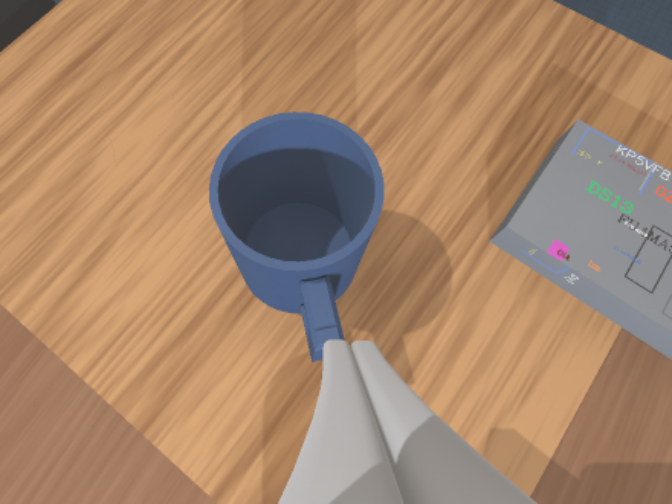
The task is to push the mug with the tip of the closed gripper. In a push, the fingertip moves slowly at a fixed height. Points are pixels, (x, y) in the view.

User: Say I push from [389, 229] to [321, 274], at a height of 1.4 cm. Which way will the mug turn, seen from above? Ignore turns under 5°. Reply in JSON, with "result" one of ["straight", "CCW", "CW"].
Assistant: {"result": "CW"}
